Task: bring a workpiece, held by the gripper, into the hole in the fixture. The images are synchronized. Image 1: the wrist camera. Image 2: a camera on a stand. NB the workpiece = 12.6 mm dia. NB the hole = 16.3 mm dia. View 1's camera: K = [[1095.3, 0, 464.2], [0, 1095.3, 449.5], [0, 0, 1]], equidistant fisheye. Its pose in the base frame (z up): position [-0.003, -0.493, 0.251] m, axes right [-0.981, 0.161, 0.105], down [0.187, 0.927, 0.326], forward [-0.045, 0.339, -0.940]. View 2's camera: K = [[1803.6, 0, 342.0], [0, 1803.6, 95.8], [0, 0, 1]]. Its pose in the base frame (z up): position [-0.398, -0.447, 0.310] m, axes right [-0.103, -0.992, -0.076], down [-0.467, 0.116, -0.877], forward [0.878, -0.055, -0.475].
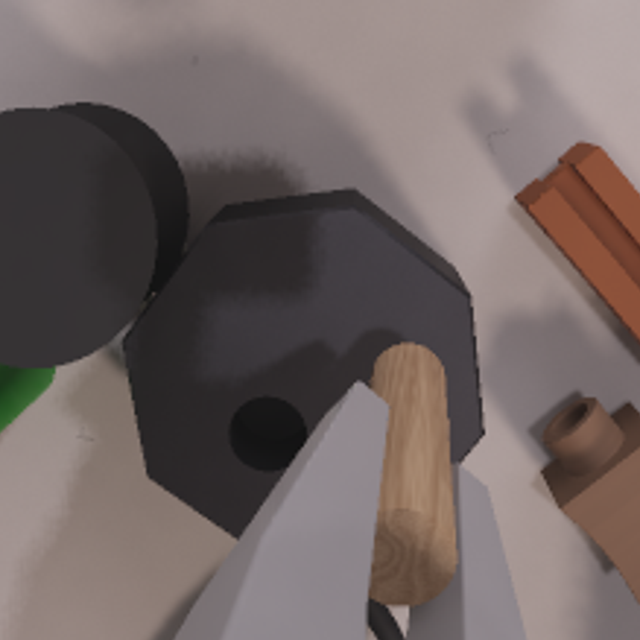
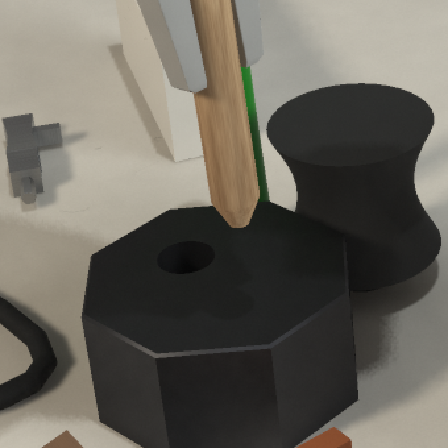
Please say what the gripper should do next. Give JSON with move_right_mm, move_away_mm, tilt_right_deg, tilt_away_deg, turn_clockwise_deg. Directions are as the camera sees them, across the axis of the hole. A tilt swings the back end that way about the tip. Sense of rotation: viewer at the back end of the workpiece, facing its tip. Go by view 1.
{"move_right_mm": -26.3, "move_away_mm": 22.9, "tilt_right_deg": 4, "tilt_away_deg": -3, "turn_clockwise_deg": 0}
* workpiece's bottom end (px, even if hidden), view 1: (408, 365)
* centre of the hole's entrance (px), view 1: (267, 434)
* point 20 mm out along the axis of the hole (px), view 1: (260, 467)
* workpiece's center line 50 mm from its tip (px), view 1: (404, 476)
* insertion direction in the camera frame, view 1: [-0.10, -0.33, 0.94]
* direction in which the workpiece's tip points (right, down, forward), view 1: [-0.04, -0.37, 0.93]
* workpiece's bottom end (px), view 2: (239, 223)
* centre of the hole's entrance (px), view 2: (185, 257)
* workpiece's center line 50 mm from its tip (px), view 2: (211, 44)
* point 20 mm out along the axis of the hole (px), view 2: (177, 196)
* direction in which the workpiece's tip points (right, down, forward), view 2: [0.11, 0.90, 0.41]
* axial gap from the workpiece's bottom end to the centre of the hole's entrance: 28.3 mm
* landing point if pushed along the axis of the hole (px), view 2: (250, 313)
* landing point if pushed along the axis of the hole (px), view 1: (400, 330)
